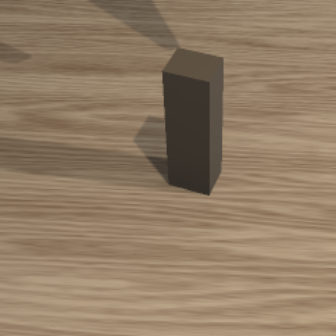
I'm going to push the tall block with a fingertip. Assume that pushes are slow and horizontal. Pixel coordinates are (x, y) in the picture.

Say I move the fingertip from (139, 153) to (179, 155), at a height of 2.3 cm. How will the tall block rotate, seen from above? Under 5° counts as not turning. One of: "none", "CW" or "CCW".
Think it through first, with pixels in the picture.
In the picture, it goes mostly right.
The center of mass is at (194, 125). Projected to the push's height, it's at (195, 156).
The push's line passes through the center of mass.
Pushing right, through the center of mass, slides it with almost no turn.
Answer: none
